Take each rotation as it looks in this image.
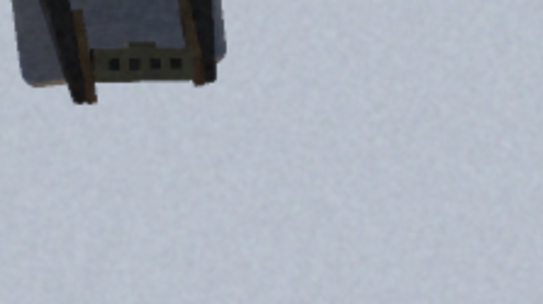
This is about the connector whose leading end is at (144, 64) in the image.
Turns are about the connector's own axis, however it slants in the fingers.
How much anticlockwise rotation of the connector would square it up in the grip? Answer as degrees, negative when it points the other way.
8
